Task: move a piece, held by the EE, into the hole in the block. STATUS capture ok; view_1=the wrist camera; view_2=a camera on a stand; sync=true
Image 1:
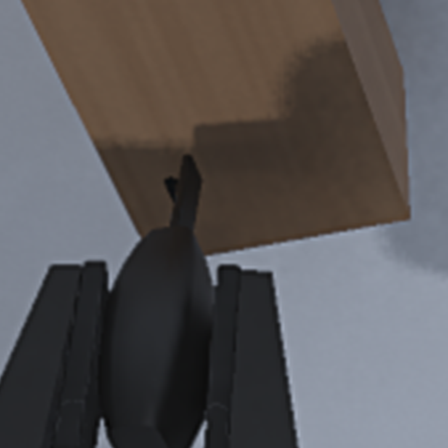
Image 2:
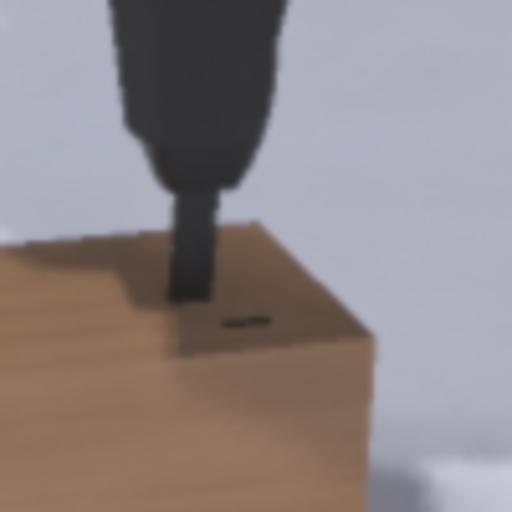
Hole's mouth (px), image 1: (176, 192)
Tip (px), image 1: (192, 167)
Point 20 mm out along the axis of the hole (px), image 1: (151, 358)
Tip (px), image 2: (189, 300)
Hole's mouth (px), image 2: (246, 322)
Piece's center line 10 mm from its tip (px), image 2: (196, 190)
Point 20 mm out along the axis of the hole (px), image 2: (259, 97)
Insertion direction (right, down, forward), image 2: [-0.08, 0.96, 0.28]
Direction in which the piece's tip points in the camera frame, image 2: [-0.09, 0.95, 0.31]
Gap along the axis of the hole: 0.1 cm
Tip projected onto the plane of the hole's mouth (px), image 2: (189, 312)
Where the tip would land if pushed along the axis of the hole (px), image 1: (193, 159)
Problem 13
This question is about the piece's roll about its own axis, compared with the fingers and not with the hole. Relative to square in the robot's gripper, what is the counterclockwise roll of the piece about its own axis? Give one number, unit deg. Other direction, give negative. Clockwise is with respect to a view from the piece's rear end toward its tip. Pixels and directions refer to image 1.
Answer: 18
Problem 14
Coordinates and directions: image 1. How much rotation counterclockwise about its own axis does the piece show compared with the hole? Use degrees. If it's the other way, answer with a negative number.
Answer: 0
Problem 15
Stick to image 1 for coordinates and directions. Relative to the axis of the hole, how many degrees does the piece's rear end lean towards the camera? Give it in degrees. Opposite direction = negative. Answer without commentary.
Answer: -1
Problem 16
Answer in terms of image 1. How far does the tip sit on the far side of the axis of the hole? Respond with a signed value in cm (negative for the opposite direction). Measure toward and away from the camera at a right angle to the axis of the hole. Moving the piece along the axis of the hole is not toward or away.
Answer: -0.5
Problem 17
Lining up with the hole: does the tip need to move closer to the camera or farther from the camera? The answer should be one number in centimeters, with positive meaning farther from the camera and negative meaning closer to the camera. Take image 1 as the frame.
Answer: 0.5
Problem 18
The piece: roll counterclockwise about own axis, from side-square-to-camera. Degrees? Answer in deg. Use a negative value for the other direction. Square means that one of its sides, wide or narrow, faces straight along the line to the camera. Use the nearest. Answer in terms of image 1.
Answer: 27
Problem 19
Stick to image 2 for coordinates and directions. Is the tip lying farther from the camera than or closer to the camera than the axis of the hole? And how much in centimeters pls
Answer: Farther, 0.2 cm
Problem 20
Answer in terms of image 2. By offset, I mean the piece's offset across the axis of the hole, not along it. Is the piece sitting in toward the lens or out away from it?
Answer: out
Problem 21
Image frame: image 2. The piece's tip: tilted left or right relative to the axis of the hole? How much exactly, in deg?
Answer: 0°
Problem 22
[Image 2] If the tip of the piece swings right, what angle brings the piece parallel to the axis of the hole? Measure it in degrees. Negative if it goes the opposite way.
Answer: 0
